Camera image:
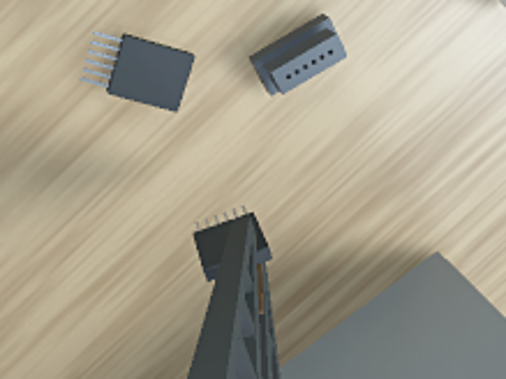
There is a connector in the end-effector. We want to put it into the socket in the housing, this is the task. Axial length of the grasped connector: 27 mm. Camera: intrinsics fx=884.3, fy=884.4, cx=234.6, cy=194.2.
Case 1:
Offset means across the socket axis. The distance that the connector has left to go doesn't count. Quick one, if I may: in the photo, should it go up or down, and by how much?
Up, 36.0 mm
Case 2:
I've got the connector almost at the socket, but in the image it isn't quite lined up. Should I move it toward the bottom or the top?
top
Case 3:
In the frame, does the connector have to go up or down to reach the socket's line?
It has to go up in the frame.
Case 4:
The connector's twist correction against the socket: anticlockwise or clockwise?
The twist correction is anticlockwise.
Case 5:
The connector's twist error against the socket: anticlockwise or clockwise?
The twist error is clockwise.
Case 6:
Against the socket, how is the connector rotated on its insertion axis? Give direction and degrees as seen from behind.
Clockwise 11°
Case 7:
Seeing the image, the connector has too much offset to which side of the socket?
The left
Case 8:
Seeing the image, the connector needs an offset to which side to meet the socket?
The right
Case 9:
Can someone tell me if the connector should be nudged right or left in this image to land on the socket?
It should be nudged right.
